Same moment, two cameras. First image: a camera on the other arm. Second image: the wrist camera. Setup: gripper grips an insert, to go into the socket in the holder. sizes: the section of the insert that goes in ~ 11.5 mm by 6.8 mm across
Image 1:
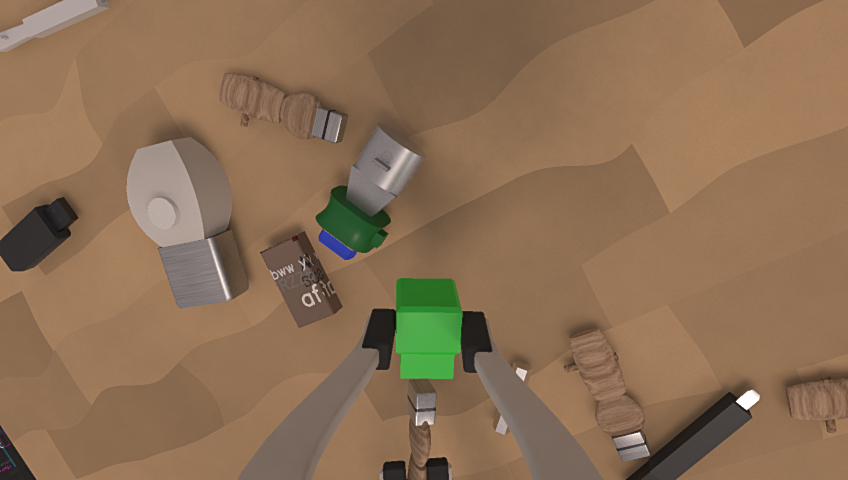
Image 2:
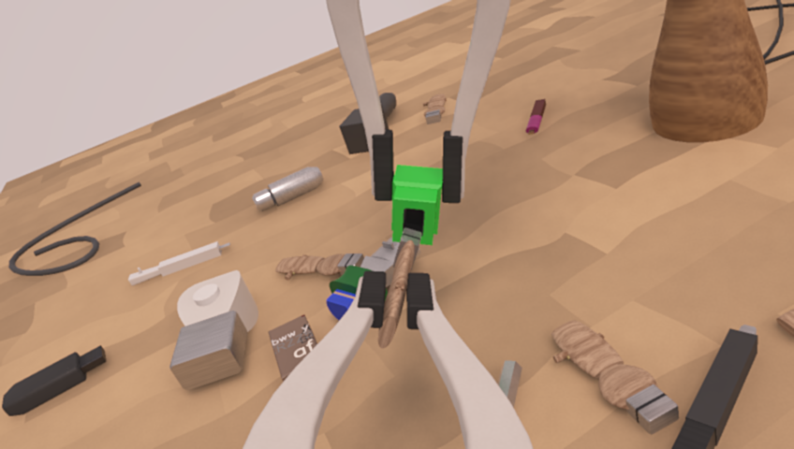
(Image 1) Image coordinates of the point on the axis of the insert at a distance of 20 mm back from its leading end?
(419, 442)
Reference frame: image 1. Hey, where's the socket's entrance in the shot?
(425, 361)
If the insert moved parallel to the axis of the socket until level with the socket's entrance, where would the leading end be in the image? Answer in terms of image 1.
(423, 358)
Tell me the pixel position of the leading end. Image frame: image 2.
(409, 242)
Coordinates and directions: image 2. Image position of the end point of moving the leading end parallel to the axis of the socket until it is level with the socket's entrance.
(411, 226)
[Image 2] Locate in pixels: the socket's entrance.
(413, 222)
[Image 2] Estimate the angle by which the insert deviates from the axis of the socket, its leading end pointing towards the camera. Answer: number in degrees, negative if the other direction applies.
-8
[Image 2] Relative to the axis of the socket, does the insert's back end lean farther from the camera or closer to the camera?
Closer
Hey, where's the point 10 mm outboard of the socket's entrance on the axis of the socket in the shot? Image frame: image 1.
(424, 389)
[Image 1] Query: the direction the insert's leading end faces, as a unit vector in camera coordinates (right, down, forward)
[0.05, -0.98, -0.19]
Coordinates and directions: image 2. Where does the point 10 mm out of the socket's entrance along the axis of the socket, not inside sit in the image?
(410, 238)
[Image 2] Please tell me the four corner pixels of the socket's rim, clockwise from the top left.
(404, 208), (423, 210), (422, 236), (403, 234)
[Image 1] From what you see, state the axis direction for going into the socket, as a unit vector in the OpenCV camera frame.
[0.03, -0.94, -0.33]
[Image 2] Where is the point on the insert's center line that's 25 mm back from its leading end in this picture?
(400, 278)
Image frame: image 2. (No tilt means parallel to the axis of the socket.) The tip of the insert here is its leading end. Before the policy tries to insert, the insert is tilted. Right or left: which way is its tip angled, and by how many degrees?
Right, 2 degrees
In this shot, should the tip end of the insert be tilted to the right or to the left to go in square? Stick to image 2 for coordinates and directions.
It should be tilted to the left.
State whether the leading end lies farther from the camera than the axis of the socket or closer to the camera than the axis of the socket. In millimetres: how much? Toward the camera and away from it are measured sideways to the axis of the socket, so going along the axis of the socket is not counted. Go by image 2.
2.1 mm farther
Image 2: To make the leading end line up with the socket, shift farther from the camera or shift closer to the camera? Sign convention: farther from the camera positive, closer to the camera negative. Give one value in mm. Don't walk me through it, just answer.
-2.1
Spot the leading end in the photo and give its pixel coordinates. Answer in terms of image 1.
(422, 385)
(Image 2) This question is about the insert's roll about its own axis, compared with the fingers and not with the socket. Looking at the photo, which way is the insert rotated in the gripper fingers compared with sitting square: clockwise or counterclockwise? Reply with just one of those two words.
clockwise
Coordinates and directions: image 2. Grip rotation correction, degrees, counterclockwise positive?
+13°
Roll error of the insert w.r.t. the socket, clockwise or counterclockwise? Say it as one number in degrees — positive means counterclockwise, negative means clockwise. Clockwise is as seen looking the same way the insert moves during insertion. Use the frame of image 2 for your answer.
-12
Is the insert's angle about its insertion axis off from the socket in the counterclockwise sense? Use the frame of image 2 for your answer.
No.
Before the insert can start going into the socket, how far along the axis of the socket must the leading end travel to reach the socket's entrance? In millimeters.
10.0 mm
